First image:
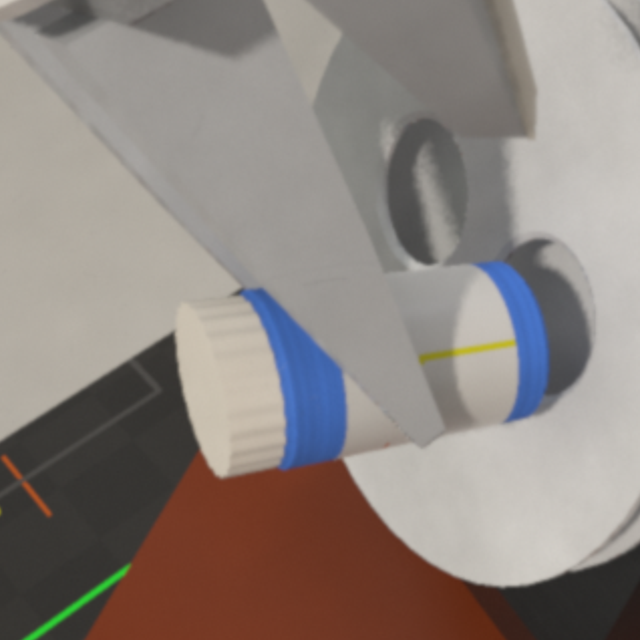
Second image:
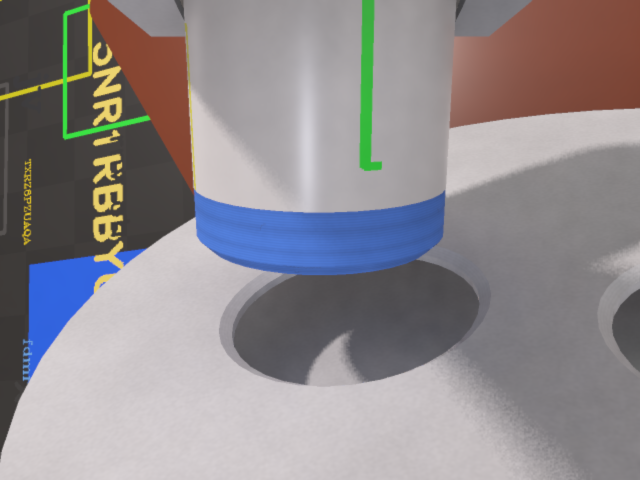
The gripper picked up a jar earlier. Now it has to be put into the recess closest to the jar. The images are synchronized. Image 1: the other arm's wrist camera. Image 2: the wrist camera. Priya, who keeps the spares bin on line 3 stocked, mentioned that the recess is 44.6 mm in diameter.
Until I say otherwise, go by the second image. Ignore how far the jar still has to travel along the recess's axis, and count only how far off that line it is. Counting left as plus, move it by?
-3.5 mm
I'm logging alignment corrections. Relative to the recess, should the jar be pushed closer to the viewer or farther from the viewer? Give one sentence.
It should be pushed closer to the viewer.
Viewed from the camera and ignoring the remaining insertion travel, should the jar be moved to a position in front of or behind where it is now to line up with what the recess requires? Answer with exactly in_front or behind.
in_front
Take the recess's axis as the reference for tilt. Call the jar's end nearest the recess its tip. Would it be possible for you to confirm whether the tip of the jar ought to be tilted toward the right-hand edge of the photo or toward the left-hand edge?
It ought to be tilted toward the right-hand edge.
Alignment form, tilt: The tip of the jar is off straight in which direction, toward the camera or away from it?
The tip is off straight by 8° toward the camera.
